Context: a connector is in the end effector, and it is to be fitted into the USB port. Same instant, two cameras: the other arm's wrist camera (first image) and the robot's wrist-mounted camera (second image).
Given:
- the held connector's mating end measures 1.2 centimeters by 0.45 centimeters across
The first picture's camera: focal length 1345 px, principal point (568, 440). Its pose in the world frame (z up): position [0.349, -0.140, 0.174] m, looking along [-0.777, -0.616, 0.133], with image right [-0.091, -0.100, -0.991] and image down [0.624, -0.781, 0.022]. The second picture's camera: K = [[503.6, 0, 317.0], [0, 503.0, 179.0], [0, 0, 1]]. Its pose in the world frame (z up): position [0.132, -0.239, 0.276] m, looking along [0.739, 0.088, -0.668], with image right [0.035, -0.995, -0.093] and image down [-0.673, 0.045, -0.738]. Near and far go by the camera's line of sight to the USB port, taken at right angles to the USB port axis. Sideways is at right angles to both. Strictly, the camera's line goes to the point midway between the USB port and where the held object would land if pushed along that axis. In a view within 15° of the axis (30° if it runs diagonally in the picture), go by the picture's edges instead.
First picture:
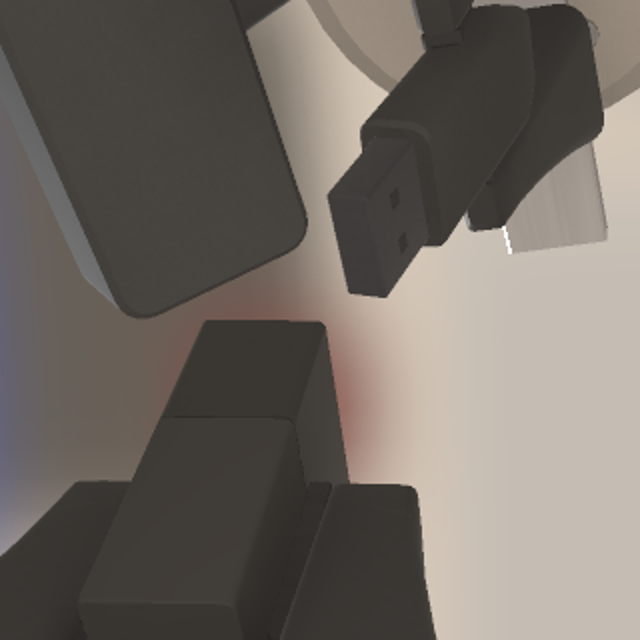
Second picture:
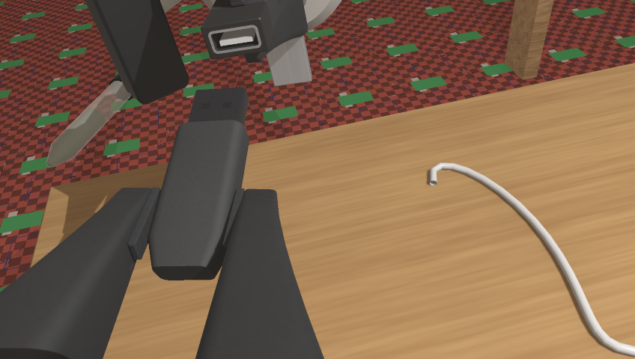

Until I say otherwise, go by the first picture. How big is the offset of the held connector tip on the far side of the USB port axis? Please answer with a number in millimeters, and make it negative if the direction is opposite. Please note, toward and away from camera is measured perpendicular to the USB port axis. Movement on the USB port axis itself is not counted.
0.6
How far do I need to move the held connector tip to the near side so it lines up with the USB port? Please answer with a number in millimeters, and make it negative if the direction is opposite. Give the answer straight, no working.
0.6
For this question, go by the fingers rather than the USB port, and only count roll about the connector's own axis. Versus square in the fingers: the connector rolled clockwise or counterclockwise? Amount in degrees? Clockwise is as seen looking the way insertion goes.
counterclockwise, 6 degrees
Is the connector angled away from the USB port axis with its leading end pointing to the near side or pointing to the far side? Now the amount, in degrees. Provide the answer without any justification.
far side, 9 degrees
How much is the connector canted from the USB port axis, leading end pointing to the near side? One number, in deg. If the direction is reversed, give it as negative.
-9
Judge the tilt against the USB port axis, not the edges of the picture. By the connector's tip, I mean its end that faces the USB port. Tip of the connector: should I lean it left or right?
Right.
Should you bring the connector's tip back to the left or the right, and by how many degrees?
The right, 13°
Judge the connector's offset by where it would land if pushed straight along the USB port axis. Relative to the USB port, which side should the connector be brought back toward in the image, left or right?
Left
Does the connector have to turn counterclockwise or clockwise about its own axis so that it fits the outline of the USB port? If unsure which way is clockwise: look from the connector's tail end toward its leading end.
counterclockwise
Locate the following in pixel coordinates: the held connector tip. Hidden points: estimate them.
(356, 248)
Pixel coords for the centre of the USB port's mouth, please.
(279, 405)
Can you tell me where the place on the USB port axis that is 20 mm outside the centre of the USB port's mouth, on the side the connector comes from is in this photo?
(322, 279)
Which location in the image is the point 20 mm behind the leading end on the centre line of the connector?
(430, 151)
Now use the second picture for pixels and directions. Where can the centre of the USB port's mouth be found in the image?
(234, 39)
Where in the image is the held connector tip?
(222, 94)
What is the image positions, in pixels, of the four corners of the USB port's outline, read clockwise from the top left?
(210, 34), (254, 27), (259, 45), (216, 51)
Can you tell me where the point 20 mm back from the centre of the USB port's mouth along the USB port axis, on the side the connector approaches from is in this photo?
(221, 72)
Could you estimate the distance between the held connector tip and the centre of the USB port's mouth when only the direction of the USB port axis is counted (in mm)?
28.0 mm
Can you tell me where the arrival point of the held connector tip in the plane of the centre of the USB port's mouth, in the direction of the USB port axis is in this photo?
(241, 44)
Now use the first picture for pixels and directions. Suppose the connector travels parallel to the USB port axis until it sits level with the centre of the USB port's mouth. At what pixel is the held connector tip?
(303, 418)
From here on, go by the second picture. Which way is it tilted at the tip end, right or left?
left
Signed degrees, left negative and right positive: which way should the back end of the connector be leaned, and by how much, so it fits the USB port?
-6°
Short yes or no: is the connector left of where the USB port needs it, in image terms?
No
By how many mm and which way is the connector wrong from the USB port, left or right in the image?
2.1 mm right
